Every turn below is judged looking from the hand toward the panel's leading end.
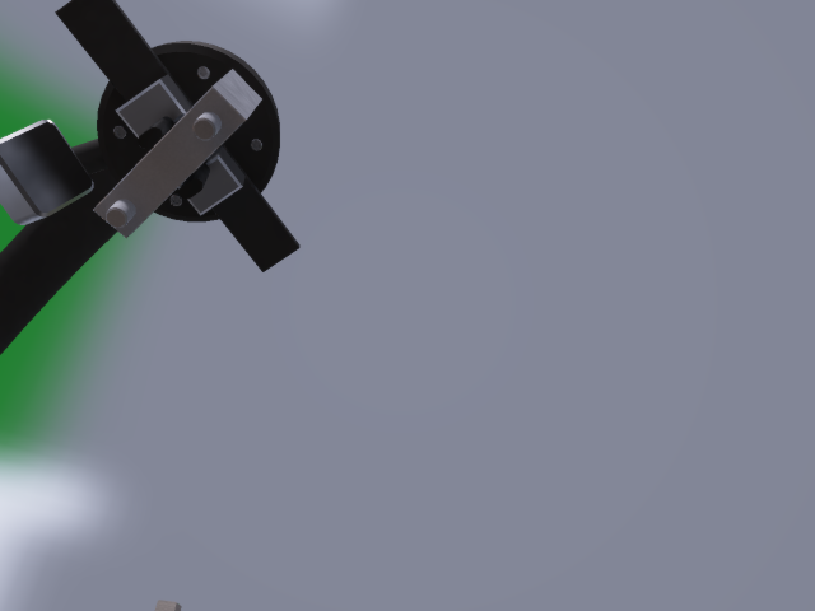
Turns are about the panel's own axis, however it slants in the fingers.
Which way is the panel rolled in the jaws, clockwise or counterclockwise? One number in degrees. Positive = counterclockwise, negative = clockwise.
-10
